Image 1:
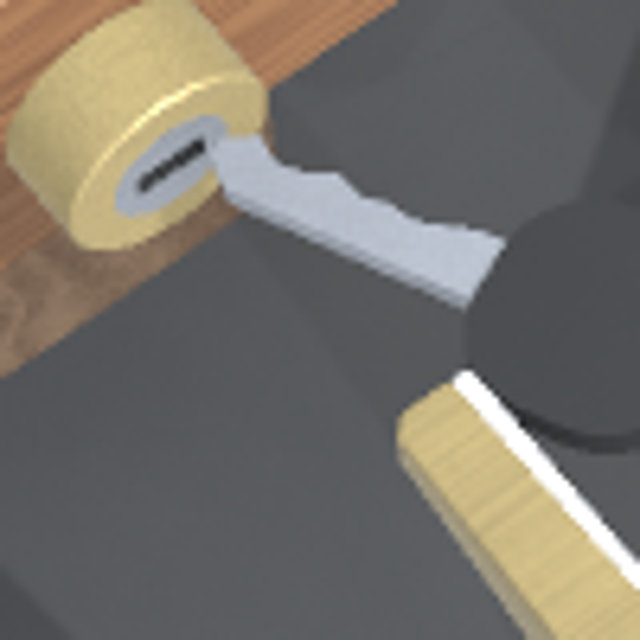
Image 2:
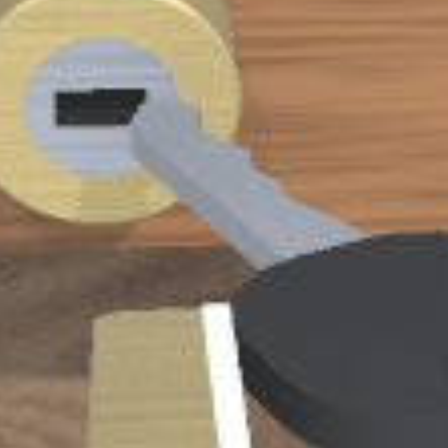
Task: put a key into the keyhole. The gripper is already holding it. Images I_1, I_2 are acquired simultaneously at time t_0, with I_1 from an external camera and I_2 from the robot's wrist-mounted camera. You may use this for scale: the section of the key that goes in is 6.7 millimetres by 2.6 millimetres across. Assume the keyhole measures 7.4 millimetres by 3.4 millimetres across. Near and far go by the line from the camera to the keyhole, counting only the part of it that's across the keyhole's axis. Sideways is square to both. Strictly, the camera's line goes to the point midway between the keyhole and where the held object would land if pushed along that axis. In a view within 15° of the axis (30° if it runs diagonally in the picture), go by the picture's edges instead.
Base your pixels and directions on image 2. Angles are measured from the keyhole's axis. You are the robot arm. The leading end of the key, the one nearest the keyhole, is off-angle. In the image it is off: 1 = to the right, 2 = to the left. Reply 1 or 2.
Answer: 2
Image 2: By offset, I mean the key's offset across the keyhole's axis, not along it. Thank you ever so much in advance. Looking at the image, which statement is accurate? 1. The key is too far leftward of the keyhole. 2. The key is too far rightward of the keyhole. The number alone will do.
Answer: 2
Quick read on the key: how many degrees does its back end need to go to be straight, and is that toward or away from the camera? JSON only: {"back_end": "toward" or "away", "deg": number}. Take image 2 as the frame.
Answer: {"back_end": "away", "deg": 4}
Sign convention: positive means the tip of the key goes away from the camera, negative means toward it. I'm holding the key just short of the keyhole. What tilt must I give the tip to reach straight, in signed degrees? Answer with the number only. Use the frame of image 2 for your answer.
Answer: -4
